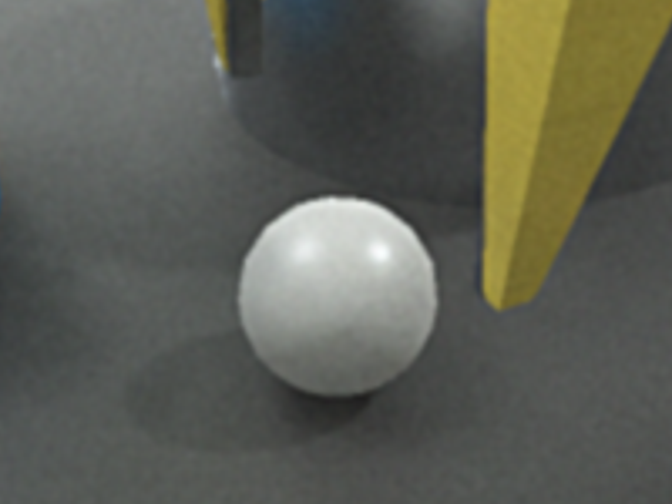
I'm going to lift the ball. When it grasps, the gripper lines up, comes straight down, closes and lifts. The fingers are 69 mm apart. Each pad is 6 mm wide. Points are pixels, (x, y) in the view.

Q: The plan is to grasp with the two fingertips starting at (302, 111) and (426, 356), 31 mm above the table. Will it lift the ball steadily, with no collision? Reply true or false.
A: false
